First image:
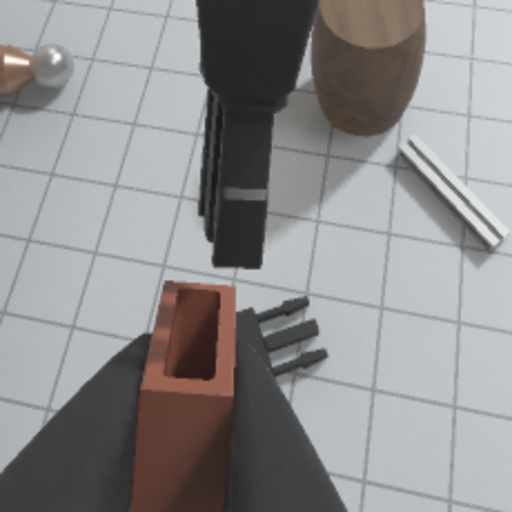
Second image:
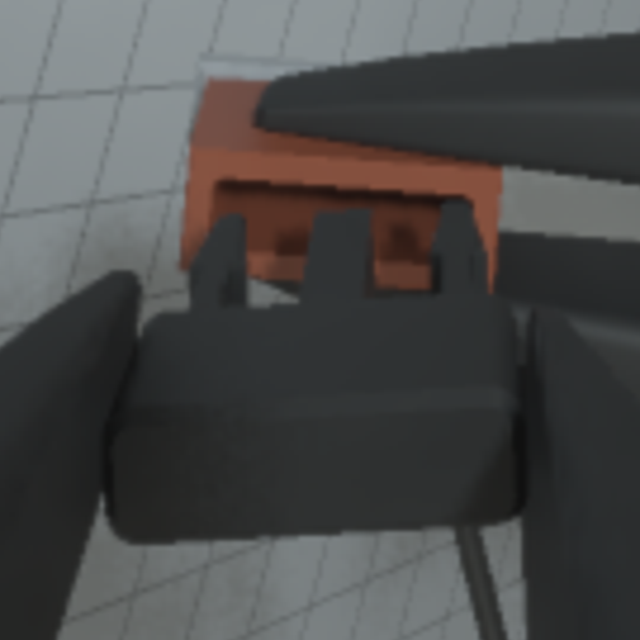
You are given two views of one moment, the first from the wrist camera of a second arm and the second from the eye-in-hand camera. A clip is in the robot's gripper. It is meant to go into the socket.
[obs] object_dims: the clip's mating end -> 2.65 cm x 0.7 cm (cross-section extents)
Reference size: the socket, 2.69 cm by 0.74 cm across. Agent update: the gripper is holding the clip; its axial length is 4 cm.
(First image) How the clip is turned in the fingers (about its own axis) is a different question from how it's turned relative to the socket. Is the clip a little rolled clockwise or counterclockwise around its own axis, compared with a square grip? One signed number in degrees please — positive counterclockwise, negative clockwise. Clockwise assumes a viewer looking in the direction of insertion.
+8

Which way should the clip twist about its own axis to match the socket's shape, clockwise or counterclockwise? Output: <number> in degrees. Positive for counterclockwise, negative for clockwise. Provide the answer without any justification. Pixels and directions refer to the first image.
-8

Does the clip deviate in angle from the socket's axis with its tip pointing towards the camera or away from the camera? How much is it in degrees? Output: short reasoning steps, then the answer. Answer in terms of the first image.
If it were straight, the clip would be seen about 67° from end-on
It's seen about 70° from end-on
Its rear end leans 70 - 67 = 3° away from the camera, so its tip points towards the camera
Final answer: towards, 3 degrees

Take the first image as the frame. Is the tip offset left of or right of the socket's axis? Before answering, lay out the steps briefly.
Tip at (227, 237), socket at (194, 329)
Gap along the axis ≈ 15.2 mm
Pushed straight in, it lands at (219, 332)
Its miss has a component of 25.0 px right
Scale that way ≈ 6.42 px/mm
Offset = 25.0 / 6.42 = 3.9 mm
Final answer: right
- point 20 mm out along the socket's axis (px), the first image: (204, 204)
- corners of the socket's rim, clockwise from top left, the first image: (177, 287), (221, 291), (214, 381), (161, 376)
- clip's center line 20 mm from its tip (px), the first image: (237, 109)
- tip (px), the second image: (345, 245)
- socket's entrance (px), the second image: (341, 222)
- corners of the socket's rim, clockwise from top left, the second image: (212, 177), (475, 195), (469, 268), (206, 250)
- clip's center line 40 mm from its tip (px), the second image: (314, 471)
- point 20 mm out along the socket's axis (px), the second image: (339, 309)
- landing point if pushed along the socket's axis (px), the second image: (346, 184)
